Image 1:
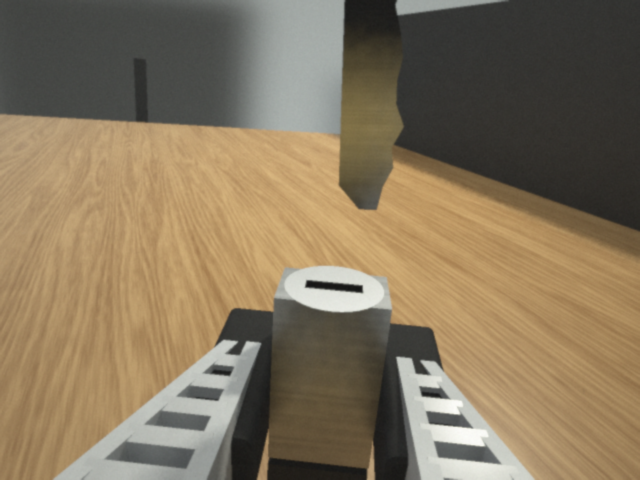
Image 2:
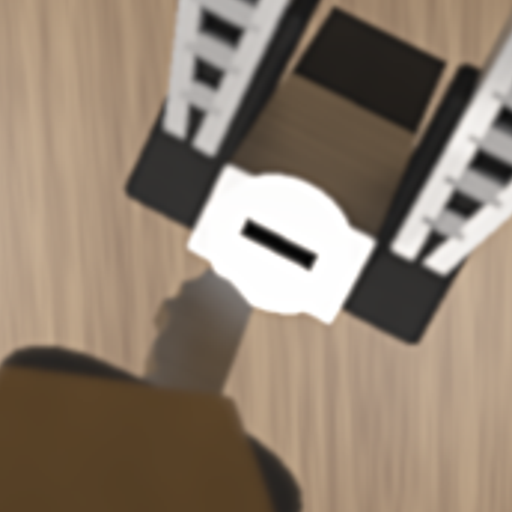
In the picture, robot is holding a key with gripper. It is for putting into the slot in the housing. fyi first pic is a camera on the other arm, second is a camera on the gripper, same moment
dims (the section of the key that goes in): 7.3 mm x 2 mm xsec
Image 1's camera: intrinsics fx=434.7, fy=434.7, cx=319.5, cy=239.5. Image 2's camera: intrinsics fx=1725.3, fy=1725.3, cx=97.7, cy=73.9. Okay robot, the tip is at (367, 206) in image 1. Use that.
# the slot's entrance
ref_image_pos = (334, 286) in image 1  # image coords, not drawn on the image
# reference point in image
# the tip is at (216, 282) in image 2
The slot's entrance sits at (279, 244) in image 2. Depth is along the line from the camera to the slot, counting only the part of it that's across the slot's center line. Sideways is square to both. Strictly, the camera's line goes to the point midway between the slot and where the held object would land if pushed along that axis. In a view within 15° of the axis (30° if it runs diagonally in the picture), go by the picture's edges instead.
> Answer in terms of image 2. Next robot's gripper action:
Swing the key's rear end 2.8 degrees left and 7.0 degrees away from the camera, pivoting on its tip. Shift the key 3 mm right. Then guide it straight in.
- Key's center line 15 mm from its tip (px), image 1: (375, 78)
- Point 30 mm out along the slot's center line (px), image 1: (356, 39)
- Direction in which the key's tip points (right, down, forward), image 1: [-0.01, 0.89, 0.46]
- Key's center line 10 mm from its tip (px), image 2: (196, 328)
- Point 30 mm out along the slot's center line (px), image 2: (191, 410)
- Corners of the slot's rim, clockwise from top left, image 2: (246, 213), (322, 253), (311, 275), (235, 235)
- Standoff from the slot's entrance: 11 mm
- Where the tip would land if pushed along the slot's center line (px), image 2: (247, 227)
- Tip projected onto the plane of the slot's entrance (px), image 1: (358, 289)
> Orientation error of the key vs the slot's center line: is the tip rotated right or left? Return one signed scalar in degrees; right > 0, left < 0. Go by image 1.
+2.8
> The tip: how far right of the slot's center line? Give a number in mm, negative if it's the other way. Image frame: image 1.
+3
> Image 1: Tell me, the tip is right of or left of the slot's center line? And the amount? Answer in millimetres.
3 mm right
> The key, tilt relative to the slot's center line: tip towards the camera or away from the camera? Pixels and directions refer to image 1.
Away
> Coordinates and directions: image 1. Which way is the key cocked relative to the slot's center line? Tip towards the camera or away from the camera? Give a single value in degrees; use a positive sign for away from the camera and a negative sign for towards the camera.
+7.0
